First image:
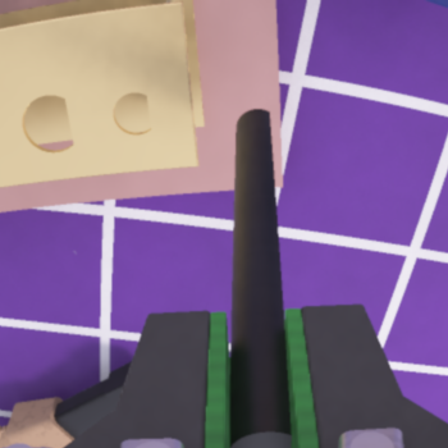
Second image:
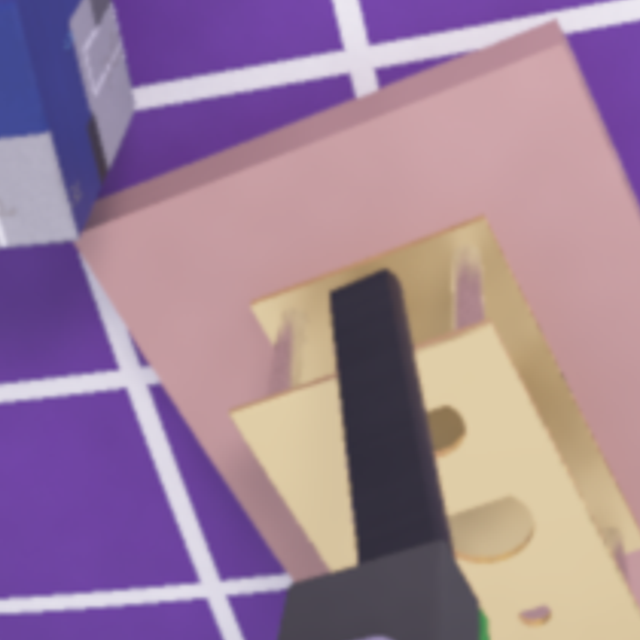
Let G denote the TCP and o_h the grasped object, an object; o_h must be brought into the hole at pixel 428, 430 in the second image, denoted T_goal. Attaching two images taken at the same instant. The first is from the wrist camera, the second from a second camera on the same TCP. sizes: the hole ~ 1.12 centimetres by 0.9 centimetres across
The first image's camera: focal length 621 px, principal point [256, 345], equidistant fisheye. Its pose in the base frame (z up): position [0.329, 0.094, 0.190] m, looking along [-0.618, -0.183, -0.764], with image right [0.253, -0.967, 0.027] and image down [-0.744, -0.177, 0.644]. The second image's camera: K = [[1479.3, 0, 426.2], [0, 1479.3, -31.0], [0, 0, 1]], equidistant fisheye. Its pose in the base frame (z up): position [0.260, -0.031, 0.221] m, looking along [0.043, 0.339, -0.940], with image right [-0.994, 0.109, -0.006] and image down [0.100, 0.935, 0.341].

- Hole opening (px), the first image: [135, 114]
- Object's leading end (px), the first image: [257, 128]
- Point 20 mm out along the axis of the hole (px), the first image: [122, 143]
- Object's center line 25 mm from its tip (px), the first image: [259, 183]
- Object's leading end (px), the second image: [365, 296]
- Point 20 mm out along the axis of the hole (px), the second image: [428, 516]
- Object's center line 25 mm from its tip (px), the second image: [381, 399]
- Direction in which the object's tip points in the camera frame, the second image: [-0.11, -0.31, 0.94]
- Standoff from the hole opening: 7 mm
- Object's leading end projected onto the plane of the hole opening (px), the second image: [367, 269]
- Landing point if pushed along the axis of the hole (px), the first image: [256, 118]
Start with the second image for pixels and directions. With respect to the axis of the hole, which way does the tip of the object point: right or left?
Left
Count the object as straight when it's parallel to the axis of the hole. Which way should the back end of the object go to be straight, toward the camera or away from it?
Away from the camera, by 2°.
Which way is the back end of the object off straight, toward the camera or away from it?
Toward the camera, by 2°.
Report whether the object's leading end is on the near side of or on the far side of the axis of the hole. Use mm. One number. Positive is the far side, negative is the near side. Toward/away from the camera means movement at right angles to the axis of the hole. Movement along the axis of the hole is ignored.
-28
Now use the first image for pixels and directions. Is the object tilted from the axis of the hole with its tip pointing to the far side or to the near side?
Near side
